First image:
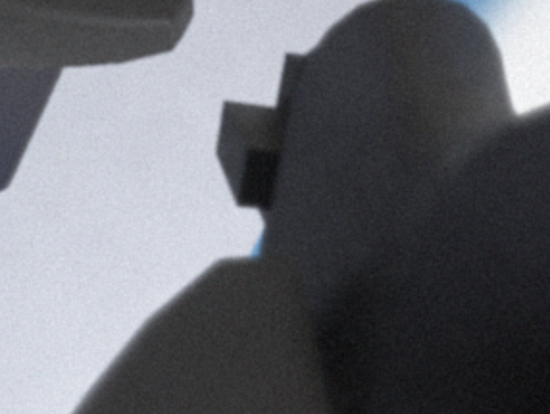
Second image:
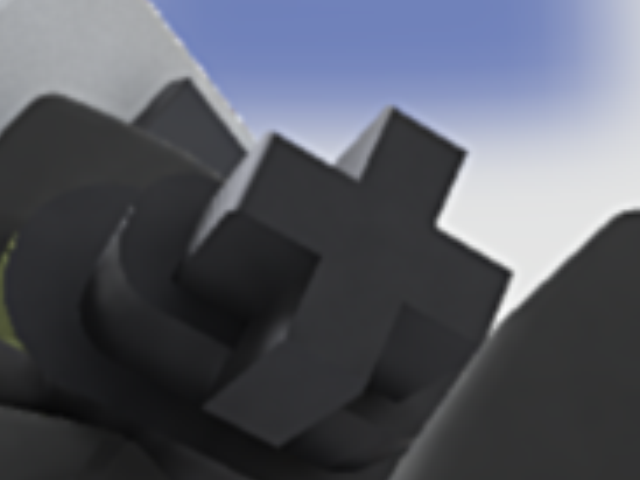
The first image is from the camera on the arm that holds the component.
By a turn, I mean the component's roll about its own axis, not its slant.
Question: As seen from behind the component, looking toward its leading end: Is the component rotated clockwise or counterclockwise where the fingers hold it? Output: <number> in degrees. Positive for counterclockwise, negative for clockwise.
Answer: -11
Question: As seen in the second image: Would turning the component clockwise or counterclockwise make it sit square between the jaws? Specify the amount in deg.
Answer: Clockwise, 11°
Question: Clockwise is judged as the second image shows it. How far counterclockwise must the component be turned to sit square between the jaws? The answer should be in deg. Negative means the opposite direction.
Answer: -11
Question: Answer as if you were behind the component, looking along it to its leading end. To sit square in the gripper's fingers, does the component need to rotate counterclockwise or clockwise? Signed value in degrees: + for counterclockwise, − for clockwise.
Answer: 11
